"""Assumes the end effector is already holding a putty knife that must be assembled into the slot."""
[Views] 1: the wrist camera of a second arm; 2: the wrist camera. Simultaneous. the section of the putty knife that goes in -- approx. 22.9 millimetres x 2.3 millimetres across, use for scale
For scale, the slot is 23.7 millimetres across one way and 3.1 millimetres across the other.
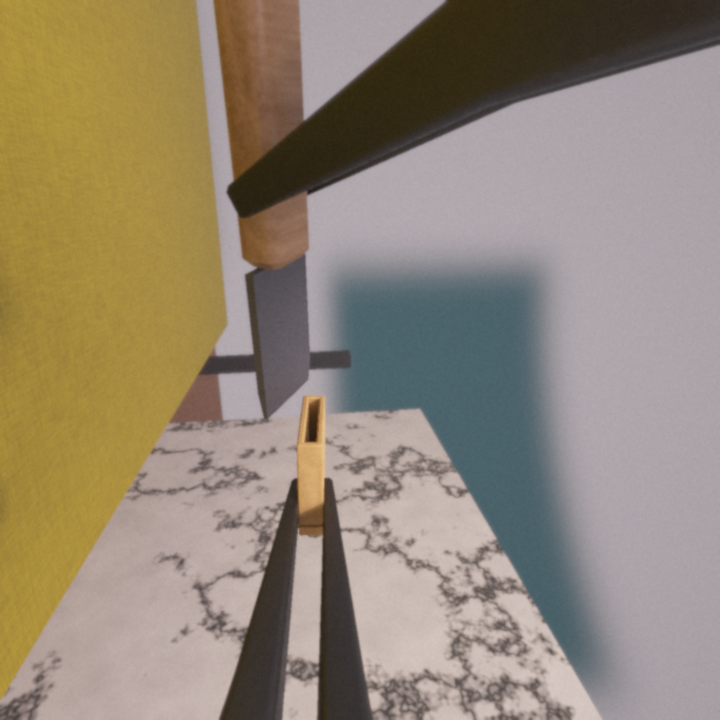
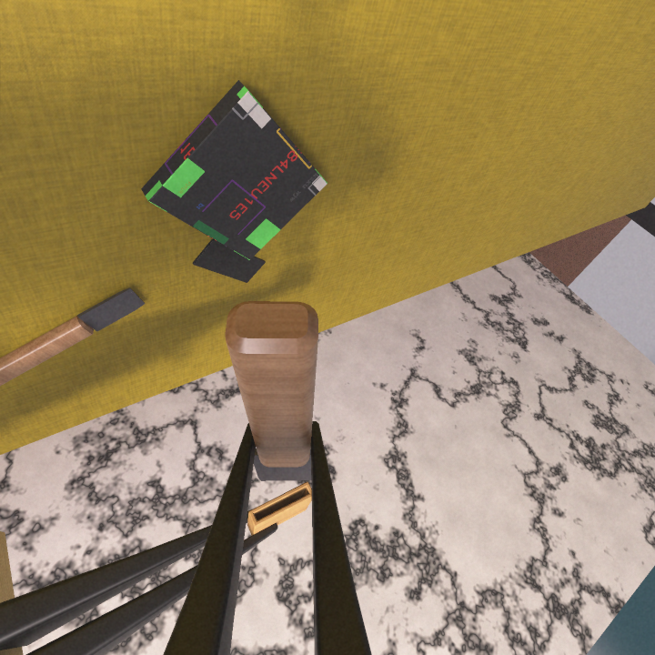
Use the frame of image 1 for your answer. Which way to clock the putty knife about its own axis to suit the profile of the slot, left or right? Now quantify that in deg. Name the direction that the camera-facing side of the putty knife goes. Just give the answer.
27 degrees right

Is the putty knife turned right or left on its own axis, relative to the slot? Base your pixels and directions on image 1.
left

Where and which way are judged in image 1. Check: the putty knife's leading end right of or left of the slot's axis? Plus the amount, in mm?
6.6 mm left

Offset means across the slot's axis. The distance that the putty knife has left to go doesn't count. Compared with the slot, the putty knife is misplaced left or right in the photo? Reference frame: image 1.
Left

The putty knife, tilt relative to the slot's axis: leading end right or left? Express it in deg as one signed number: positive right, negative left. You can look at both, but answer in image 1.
2

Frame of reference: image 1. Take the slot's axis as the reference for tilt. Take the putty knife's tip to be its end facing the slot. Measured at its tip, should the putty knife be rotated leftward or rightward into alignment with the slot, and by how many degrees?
Leftward, 2°

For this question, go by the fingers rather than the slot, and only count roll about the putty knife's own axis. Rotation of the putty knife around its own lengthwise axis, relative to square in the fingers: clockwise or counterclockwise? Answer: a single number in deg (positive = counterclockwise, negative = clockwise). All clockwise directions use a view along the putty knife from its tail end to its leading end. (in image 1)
0

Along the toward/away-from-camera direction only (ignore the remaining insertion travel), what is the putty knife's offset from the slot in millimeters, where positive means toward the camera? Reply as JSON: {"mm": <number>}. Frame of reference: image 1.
{"mm": -5.9}

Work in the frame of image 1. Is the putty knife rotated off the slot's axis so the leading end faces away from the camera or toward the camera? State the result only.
away

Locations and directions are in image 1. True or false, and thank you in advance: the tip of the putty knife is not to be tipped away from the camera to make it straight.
True

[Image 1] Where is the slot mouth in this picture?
(312, 417)

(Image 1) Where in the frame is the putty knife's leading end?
(287, 398)

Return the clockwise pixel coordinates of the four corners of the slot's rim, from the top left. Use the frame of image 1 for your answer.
(308, 397), (319, 397), (316, 441), (303, 441)

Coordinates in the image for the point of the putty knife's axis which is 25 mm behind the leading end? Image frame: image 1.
(281, 316)

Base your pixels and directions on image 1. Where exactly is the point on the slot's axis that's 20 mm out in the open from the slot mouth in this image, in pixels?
(311, 349)

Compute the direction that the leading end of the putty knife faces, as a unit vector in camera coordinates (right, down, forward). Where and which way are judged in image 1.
[-0.01, 0.87, 0.49]

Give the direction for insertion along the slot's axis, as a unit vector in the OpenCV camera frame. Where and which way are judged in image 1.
[-0.03, 0.92, 0.39]

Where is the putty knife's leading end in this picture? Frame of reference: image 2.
(287, 479)

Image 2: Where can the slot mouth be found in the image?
(282, 503)

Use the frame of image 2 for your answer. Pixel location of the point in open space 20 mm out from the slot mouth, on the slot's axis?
(286, 490)

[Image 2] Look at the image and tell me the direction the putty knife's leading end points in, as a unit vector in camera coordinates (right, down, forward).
[-0.05, 0.54, 0.84]

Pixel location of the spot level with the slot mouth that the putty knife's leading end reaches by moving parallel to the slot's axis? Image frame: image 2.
(286, 481)

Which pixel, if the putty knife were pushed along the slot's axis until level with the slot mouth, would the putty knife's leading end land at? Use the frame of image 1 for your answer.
(287, 408)
